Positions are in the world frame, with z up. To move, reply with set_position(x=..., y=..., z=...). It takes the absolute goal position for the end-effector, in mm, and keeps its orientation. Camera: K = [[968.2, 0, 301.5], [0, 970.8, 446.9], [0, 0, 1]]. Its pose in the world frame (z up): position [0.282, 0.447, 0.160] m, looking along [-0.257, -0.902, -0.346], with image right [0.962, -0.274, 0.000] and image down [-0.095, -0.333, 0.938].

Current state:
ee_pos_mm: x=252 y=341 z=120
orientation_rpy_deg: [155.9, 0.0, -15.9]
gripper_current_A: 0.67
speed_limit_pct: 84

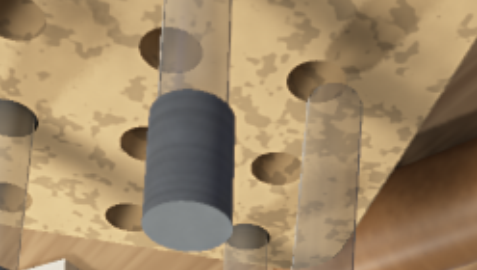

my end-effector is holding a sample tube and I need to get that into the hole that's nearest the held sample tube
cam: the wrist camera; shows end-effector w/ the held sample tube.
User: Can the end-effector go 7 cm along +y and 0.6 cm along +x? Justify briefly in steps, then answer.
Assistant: Now at x=252 y=341 z=120
Move by x=6 y=70 z=0
x: 252 + 6 = 258
y: 341 + 70 = 411
z: 120 + 0 = 120
So: set_position(x=258, y=411, z=120)
